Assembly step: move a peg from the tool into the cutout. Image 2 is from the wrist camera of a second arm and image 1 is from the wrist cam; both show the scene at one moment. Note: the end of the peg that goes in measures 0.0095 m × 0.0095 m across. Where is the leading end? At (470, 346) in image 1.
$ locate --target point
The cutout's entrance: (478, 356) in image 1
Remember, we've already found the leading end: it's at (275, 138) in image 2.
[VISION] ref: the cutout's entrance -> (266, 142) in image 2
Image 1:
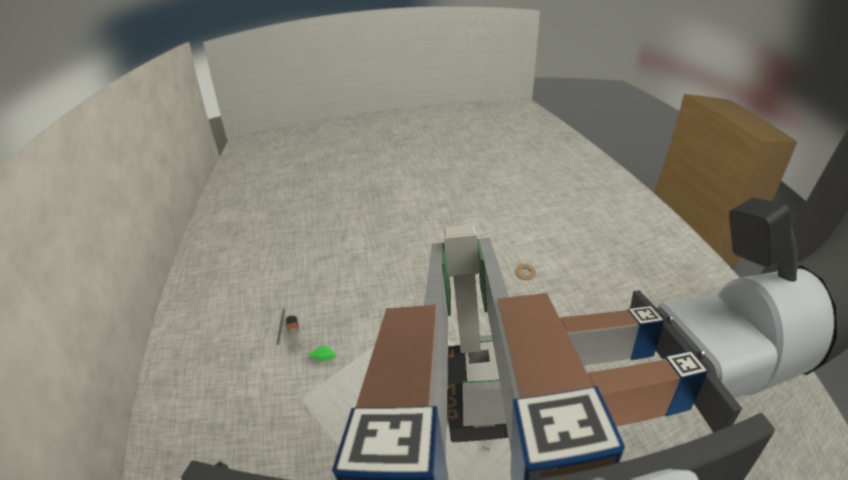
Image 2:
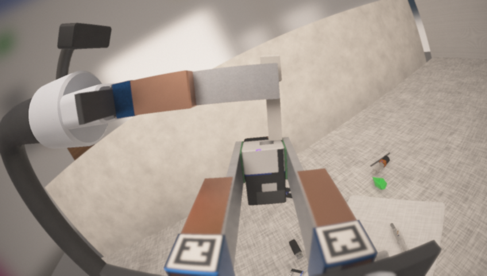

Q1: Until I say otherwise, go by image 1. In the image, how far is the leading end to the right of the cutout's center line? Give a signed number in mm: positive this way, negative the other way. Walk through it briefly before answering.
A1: Leading end at (470, 346), cutout at (478, 356)
Gap along the axis ≈ 1.3 mm
Pushed straight in, it lands at (470, 348)
Its miss has a component of 7.5 px to the left
Scale that way ≈ 2.1 px/mm
Offset = 7.5 / 2.1 = 3.6 mm
So: -3.6

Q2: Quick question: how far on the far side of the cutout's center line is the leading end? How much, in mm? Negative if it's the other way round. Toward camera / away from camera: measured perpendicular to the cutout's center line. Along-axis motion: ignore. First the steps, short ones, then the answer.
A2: Image 1: leading end at (470, 346), cutout at (478, 356)
Image 2: leading end at (275, 138), cutout at (266, 142)
Let g be the gap along the axis, d the offset away from image 1's camera, and s the offset to the right in image 1
s ≈ -3.6 mm
In image 1 it looks 4.9 mm out along the axis: 0.78 g + 0.62 d + 0.01 s = 4.9
In image 2 it looks 6.4 mm across the axis (right is positive): 1.0 d - 0.01 s = 6.4
Solving: g = 1.3 mm, d = 6.4 mm
So: 6.4

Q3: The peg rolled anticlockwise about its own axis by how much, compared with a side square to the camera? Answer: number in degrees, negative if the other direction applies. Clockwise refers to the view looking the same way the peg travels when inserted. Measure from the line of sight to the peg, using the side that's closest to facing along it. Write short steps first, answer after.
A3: Across its leading end, its midline runs from (460, 347) to (480, 345)
Square to the camera, that would run from (460, 347) to (480, 345)
So it's rolled about 0°
So: 0
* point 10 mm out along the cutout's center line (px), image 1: (477, 339)
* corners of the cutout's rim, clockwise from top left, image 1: (467, 350), (487, 349), (489, 361), (468, 363)
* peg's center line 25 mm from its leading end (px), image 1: (466, 301)
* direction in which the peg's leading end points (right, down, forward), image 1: [0.13, 0.94, 0.31]
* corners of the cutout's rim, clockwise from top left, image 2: (259, 141), (272, 139), (274, 143), (259, 145)
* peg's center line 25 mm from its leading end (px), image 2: (273, 104)
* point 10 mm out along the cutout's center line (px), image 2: (265, 128)
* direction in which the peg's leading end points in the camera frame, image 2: [0.09, 0.96, 0.26]
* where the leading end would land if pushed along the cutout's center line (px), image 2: (275, 140)
